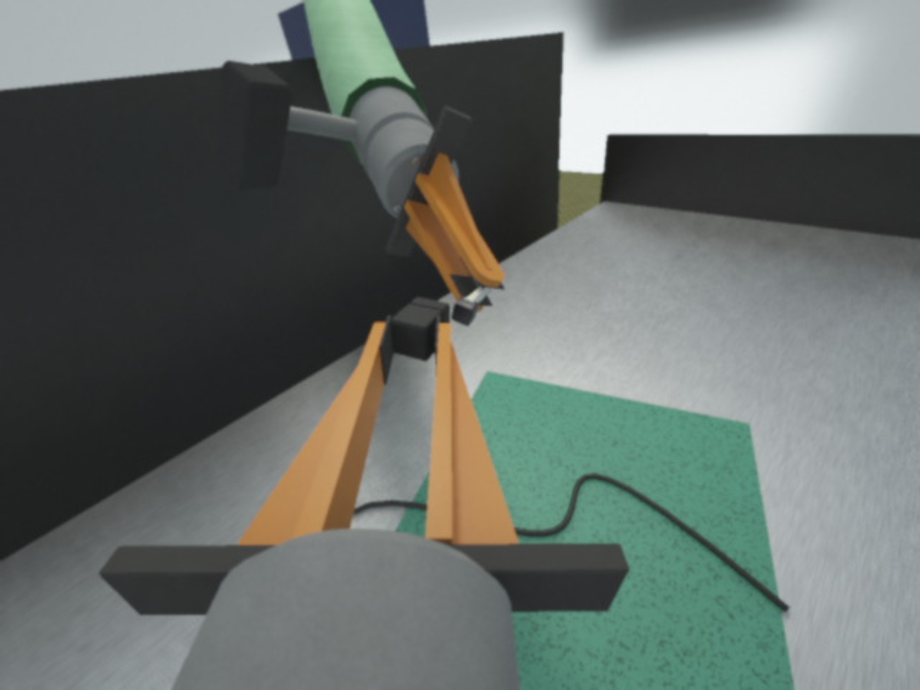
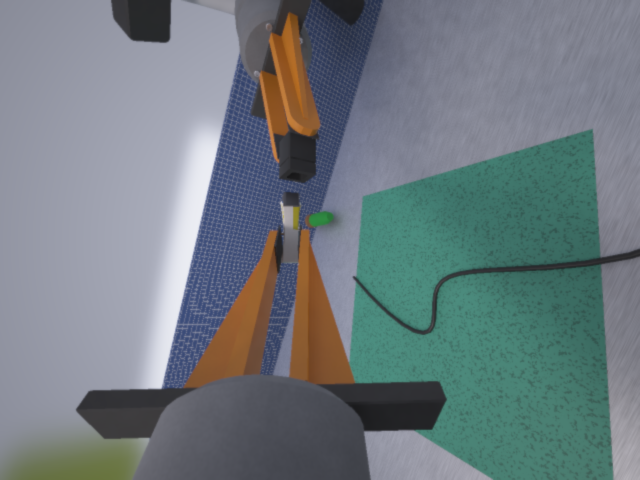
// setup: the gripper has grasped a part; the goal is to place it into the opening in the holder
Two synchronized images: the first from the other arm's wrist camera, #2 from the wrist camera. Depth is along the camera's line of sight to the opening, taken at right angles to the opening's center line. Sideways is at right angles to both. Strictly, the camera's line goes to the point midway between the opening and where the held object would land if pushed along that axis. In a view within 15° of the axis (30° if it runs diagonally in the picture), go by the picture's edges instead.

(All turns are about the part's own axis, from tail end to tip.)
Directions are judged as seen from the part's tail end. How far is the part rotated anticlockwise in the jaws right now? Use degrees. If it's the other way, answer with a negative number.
-15
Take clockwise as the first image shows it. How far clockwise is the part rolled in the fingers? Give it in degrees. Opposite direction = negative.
-15
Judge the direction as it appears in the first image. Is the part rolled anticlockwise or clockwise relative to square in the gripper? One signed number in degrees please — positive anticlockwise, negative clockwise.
15
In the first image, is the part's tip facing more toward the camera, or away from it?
Toward
